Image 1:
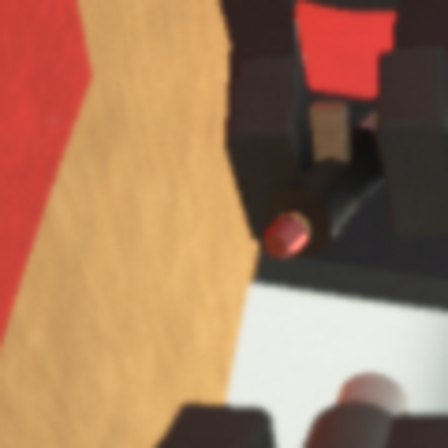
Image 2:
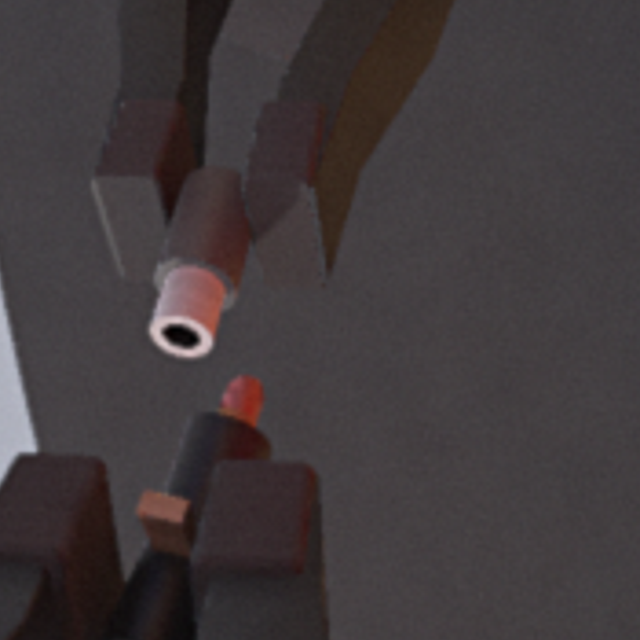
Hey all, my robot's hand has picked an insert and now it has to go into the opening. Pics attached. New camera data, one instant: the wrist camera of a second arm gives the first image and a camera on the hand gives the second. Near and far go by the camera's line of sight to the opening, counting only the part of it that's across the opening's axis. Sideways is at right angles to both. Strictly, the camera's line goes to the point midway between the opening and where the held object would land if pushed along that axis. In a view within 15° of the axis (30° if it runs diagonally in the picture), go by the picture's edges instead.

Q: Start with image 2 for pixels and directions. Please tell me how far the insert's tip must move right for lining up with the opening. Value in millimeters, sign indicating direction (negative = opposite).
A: -8.4
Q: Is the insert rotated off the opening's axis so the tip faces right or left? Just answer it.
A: Right
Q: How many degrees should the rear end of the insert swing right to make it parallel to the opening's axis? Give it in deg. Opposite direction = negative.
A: 6.7
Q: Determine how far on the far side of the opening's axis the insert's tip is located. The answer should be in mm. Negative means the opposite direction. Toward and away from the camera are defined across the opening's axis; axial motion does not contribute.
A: -14.4
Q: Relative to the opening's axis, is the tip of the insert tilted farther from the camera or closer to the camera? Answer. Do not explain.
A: Closer
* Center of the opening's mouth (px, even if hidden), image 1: (373, 402)
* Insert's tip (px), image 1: (275, 245)
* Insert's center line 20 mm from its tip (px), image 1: (335, 184)
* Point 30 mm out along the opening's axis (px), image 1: (413, 275)
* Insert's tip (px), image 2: (249, 383)
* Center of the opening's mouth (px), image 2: (181, 336)
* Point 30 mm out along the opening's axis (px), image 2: (120, 560)
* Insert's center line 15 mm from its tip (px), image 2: (202, 509)
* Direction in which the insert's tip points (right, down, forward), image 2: [0.22, -0.61, 0.76]
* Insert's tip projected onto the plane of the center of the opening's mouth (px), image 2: (273, 278)
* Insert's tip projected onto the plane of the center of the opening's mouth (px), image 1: (241, 304)
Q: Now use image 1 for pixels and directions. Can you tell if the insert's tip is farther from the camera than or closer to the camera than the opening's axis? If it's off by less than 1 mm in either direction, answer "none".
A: Closer
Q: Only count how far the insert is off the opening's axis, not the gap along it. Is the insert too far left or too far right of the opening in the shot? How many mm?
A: Left, 16.1 mm
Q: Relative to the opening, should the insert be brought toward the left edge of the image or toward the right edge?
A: It should be brought toward the right edge.
